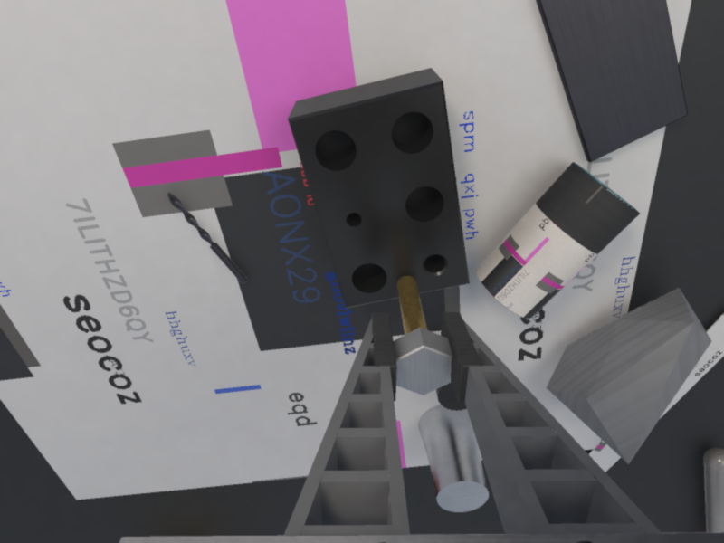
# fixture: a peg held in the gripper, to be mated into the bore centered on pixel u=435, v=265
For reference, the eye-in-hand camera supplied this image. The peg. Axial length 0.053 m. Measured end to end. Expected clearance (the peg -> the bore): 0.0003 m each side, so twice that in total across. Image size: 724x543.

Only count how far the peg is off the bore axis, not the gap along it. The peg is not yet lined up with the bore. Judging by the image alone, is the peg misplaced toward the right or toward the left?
Toward the left
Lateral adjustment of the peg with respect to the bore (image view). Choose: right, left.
Right
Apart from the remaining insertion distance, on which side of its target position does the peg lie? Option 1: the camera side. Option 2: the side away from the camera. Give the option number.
2
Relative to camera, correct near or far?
Near
